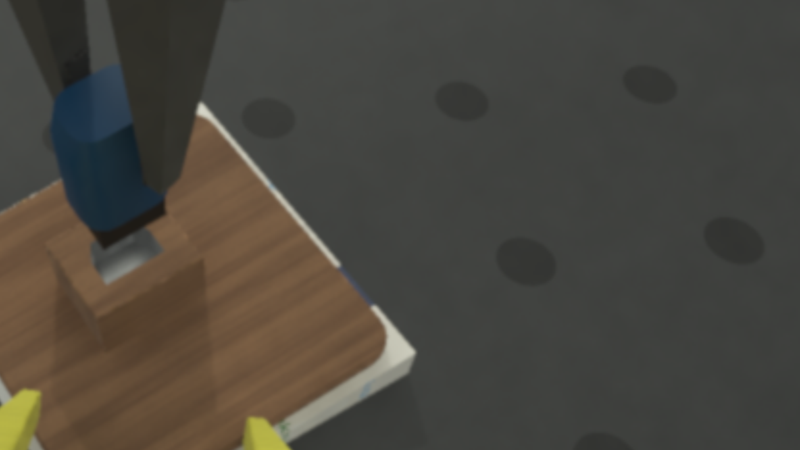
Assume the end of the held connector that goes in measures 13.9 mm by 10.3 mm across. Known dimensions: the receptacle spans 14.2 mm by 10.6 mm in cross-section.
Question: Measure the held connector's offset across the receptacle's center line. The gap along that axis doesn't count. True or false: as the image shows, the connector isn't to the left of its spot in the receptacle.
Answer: True
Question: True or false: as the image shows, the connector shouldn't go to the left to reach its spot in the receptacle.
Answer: False
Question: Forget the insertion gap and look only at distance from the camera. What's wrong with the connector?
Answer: Too close to the camera.
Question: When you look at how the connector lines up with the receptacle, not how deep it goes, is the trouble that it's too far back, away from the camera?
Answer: No
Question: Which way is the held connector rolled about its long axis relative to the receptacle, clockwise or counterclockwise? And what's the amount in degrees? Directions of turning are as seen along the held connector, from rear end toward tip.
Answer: Counterclockwise, 0.1 deg
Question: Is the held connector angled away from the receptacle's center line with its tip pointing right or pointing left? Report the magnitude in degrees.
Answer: Left, 1.2 deg
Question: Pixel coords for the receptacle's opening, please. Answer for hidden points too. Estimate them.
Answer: [122, 249]
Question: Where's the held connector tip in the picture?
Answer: [121, 213]
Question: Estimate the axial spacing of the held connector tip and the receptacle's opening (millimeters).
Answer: 16.6 mm
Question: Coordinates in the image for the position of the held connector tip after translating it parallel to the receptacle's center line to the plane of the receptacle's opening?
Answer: [130, 259]
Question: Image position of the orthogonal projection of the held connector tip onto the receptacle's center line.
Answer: [113, 203]
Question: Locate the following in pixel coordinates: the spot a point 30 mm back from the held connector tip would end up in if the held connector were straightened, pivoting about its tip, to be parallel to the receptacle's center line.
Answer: [100, 109]
